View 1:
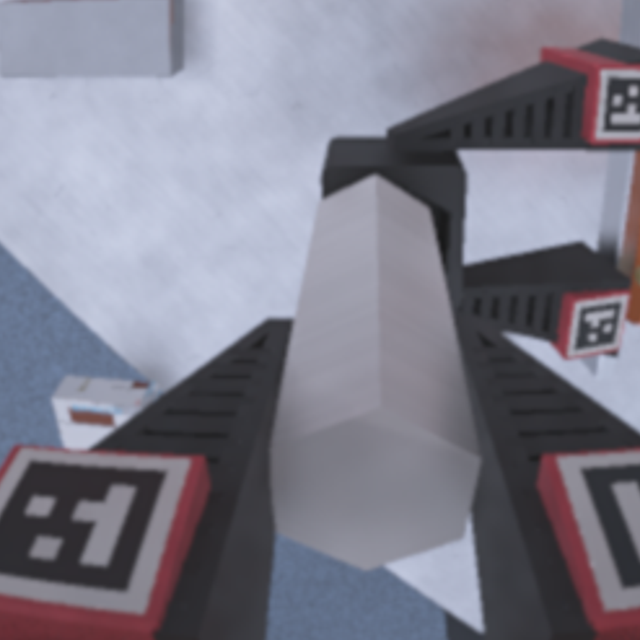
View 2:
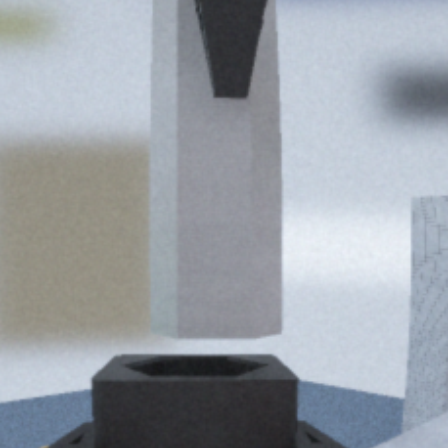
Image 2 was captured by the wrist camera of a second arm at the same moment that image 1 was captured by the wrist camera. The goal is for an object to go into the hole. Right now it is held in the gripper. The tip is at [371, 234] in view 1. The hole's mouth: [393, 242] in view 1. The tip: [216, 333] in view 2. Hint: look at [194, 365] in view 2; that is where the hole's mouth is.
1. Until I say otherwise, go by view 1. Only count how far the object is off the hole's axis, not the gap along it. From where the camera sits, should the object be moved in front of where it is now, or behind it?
behind

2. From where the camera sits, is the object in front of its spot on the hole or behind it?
in front

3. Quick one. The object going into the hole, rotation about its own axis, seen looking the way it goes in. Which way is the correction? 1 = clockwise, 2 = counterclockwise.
2

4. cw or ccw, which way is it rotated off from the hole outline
cw
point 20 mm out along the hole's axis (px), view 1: [397, 288]
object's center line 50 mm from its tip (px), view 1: [372, 387]
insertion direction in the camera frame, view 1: [-0.01, -0.43, 0.90]
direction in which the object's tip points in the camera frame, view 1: [-0.01, -0.43, 0.90]
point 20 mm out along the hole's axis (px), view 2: [194, 250]
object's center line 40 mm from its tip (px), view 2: [215, 119]
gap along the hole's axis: 5 mm
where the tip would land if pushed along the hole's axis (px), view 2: [216, 361]
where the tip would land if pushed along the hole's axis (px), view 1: [371, 224]
